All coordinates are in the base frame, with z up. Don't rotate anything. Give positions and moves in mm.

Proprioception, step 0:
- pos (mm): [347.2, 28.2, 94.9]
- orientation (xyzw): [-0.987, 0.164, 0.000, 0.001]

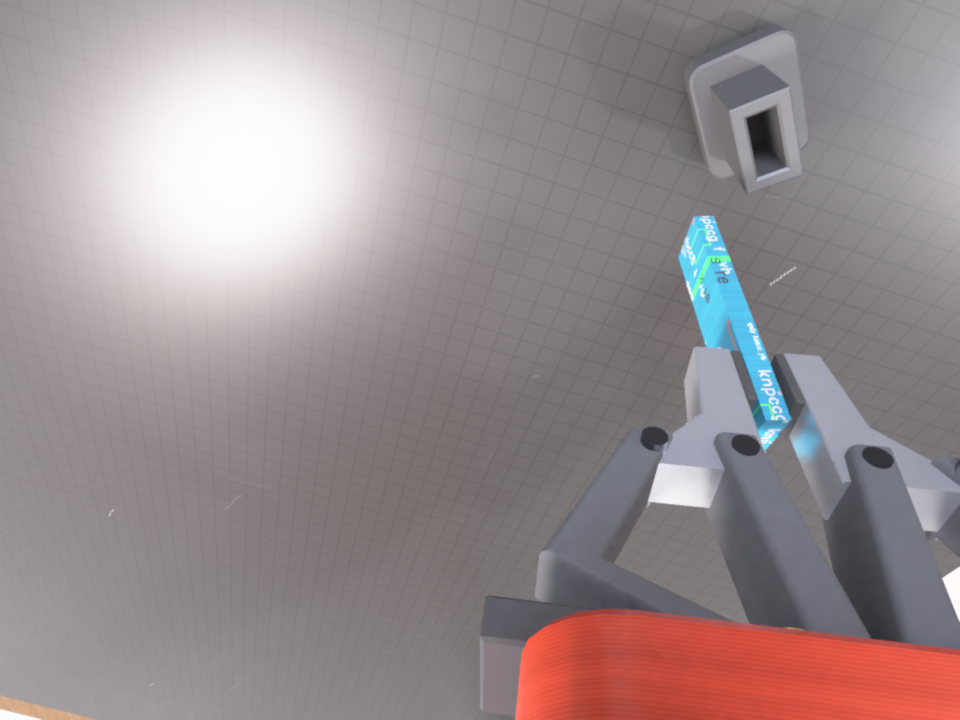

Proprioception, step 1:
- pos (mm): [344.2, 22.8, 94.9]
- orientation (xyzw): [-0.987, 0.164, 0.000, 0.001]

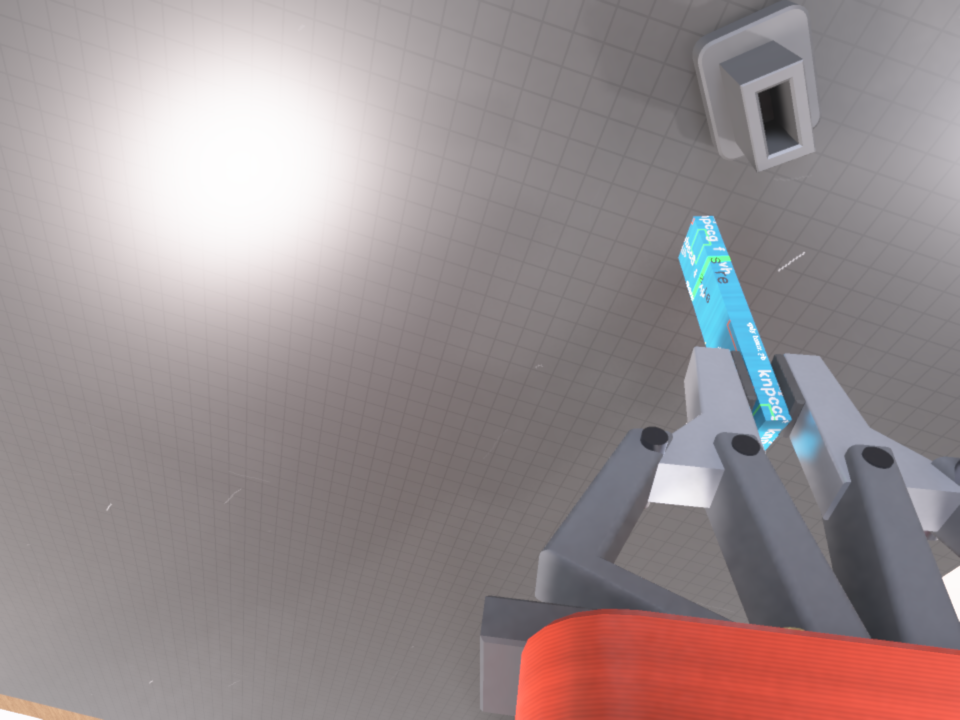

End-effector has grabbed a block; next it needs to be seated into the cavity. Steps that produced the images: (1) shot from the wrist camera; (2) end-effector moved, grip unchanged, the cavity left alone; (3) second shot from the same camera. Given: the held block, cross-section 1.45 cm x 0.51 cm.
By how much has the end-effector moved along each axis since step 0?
[-3.0, -5.4, 0.0]
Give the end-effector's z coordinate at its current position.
94.9
